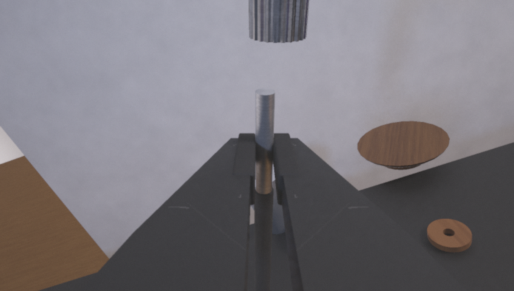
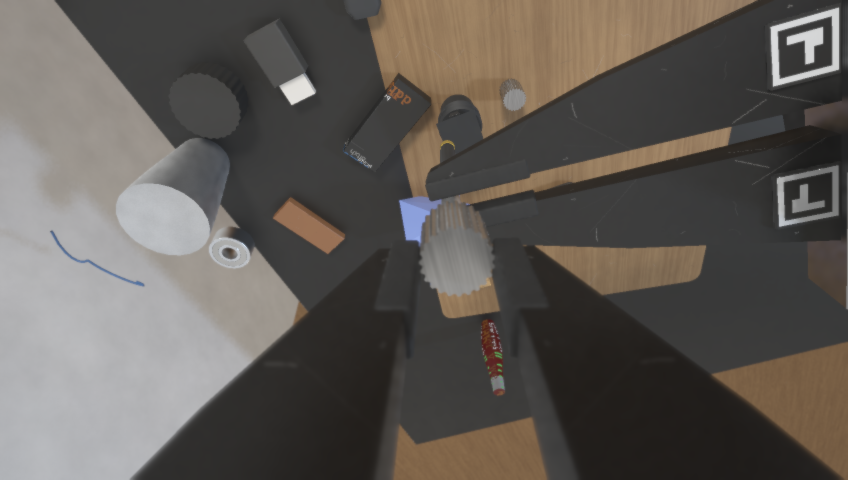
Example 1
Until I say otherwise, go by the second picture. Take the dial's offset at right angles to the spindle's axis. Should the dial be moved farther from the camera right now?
Yes
